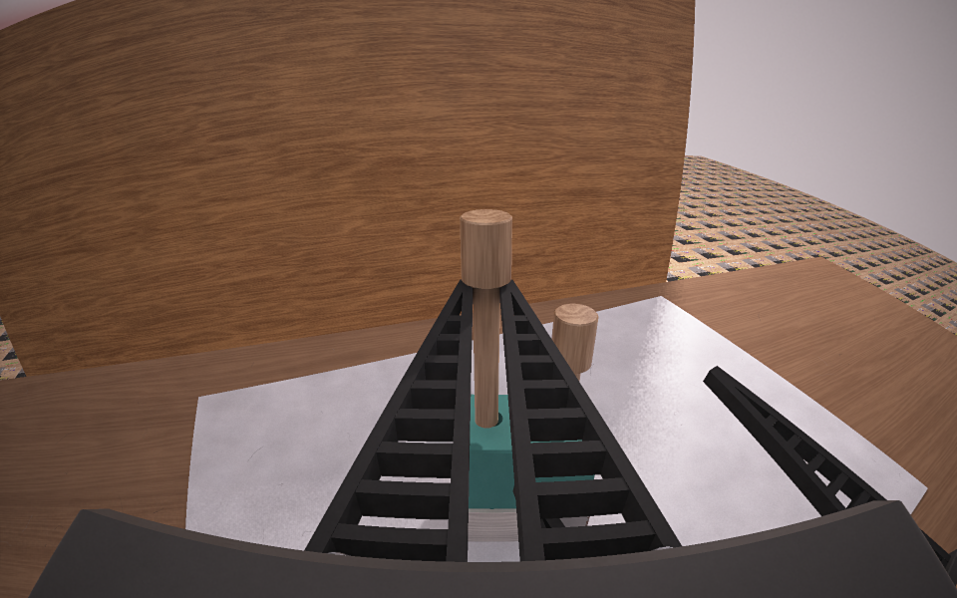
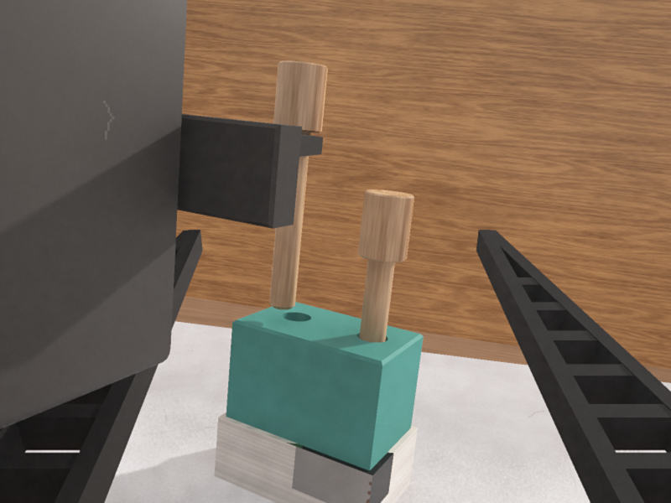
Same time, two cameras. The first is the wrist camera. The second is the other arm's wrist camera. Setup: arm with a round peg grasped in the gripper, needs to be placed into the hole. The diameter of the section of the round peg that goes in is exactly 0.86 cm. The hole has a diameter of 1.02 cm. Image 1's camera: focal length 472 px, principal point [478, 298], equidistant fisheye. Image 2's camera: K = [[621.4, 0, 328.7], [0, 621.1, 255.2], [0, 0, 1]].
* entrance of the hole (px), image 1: [489, 418]
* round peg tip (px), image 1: [486, 422]
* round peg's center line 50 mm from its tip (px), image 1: [486, 303]
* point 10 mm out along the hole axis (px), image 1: [490, 398]
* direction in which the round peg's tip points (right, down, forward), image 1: [0.01, 0.90, 0.44]
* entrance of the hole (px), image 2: [296, 316]
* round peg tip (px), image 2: [282, 307]
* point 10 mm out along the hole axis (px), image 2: [299, 289]
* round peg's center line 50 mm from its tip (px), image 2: [295, 157]
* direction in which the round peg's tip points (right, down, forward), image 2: [-0.10, 0.98, 0.19]
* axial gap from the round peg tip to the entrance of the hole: 4.9 mm
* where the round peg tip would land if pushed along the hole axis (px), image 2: [280, 321]
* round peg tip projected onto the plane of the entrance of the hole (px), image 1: [486, 432]
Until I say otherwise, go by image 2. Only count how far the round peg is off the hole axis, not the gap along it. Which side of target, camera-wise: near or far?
Near.
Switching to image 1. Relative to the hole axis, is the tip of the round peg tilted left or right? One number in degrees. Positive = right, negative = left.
1
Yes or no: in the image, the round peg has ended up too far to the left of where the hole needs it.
Yes
